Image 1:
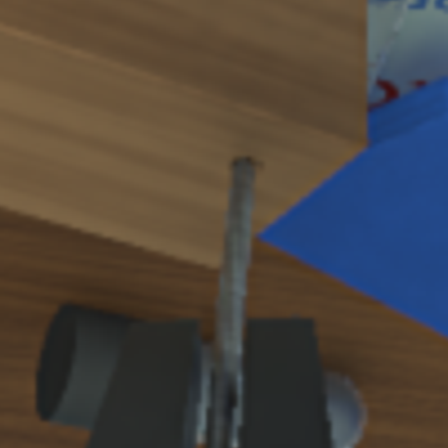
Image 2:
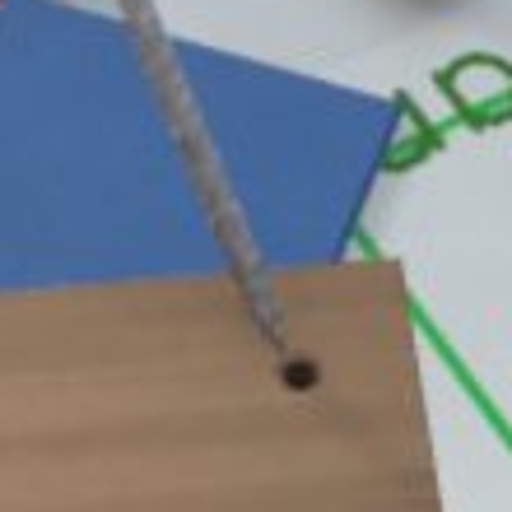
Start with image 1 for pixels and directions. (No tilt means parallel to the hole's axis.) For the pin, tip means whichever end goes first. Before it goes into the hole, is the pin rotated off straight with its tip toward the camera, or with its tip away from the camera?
It's rotated with its tip away from the camera.
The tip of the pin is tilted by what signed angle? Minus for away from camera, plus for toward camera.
-35°
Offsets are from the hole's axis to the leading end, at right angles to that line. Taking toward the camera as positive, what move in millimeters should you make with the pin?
-2 mm
